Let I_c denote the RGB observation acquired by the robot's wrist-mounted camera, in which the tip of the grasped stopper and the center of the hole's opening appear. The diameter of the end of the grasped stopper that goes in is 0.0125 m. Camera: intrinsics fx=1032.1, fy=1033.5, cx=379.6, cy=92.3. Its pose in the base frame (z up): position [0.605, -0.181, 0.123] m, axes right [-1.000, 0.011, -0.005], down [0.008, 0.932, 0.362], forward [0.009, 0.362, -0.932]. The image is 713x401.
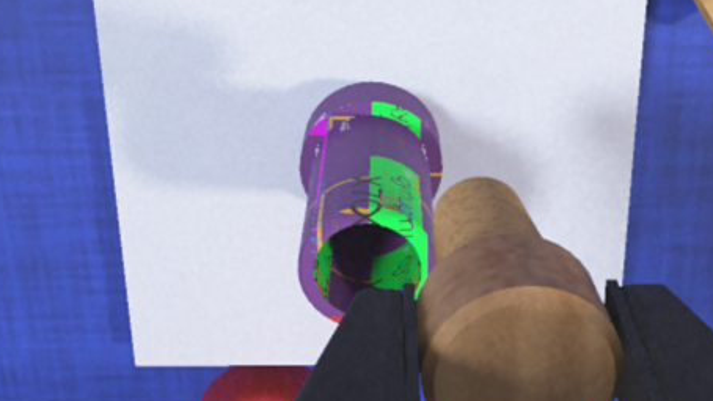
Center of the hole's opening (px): (367, 271)
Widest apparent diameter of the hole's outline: 108 px
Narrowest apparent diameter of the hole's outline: 93 px
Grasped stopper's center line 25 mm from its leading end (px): (516, 350)
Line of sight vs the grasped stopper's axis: 29°
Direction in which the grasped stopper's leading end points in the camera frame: [-0.05, -0.36, 0.93]
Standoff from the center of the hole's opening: 8.8 mm
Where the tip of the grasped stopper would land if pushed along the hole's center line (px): (472, 182)
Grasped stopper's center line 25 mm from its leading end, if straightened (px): (501, 351)
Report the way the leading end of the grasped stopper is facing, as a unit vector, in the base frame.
[0.05, 0.00, -1.00]
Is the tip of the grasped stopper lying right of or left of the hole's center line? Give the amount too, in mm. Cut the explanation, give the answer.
Right, 13.3 mm
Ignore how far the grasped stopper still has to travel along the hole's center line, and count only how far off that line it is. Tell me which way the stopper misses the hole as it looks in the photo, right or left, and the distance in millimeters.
Right, 13.3 millimeters
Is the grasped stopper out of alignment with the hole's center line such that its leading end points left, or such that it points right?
Left
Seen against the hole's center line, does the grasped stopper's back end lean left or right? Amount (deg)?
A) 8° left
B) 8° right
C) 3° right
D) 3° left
C
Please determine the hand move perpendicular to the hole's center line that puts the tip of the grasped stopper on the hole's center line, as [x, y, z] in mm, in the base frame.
[12.6, 12.1, 0.0]
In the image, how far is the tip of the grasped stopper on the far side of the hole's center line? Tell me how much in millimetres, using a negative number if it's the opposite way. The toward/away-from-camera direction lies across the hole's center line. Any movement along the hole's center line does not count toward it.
-11.3
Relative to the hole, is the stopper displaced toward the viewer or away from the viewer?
Toward the viewer
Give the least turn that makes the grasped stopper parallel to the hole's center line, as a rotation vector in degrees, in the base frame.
[0, 3, 0]
